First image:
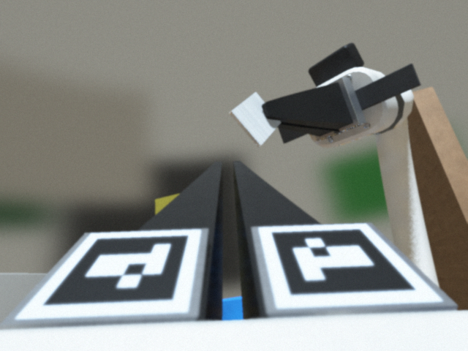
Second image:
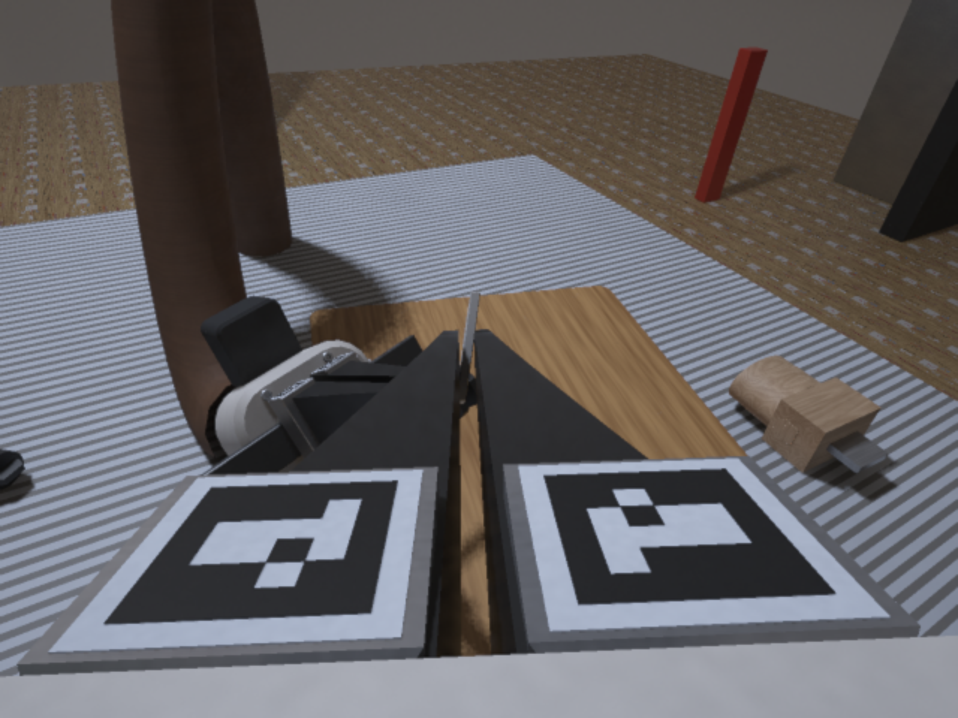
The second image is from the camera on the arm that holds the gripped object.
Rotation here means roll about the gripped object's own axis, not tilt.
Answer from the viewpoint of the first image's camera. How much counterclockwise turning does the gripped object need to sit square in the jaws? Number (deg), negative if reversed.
-9
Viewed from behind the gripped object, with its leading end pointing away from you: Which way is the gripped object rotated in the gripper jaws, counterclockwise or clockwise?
clockwise
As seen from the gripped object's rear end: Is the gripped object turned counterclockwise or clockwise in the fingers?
clockwise
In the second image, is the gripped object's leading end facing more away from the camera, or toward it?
away
